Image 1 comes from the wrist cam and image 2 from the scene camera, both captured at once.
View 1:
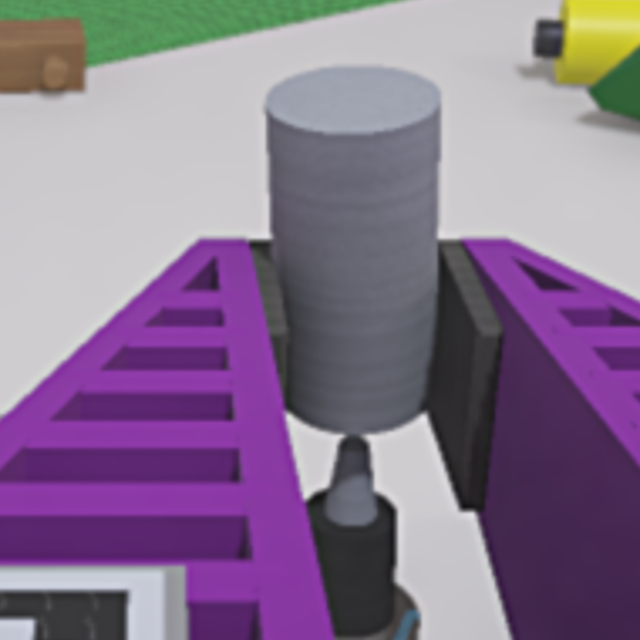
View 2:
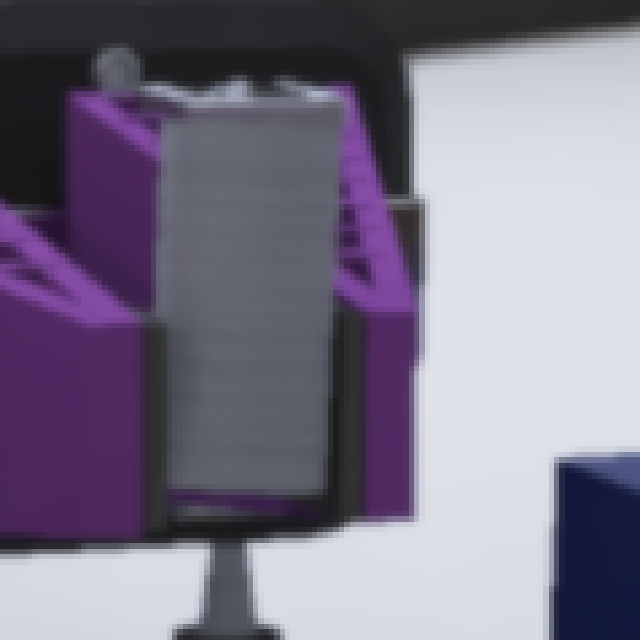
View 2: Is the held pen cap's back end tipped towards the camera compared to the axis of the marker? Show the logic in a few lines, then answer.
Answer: If it were straight, the held pen cap would be seen about 80° from end-on
It's seen about 87° from end-on
Its back end leans 87 - 80 = 7° away from the camera, so its leading end points towards the camera
So: no
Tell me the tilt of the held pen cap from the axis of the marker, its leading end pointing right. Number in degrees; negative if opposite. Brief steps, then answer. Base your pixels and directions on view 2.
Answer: Leading end at (235, 487)
30 mm back along its center line: (251, 130)
If it were straight, that would be at (238, 131)
The difference has a component of 12.9 px right
At about 12.0 px/mm, that's 12.9 / 12.0 = 1.1 mm
Its back end leans asin(1.1 / 30) = 2° that way, so its leading end points left
So: -2
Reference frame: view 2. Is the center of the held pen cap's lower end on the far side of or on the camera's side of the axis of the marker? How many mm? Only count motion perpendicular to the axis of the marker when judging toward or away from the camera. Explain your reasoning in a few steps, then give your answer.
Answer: View 2: leading end at (235, 487), marker at (229, 542)
View 1: leading end at (355, 391), marker at (354, 443)
Let g be the gap along the axis, d the offset away from view 2's camera, and s the offset to the right in view 2
s ≈ 0.5 mm
In view 2 it looks 4.6 mm out along the axis: 0.98 g + 0.18 d = 4.6
In view 1 it looks 5.1 mm out along the axis: 0.86 g - 0.5 d + 0.09 s = 5.1
Solving: g = 5.0 mm, d = -1.5 mm
So: 1.5 mm to the camera's side
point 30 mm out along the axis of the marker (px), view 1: (372, 149)
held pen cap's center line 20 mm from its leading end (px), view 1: (353, 205)
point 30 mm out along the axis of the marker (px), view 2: (232, 188)
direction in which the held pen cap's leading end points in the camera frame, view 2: [-0.04, 1.00, 0.05]
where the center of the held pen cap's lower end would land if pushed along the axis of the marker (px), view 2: (235, 545)
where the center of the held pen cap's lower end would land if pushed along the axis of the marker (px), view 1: (352, 435)
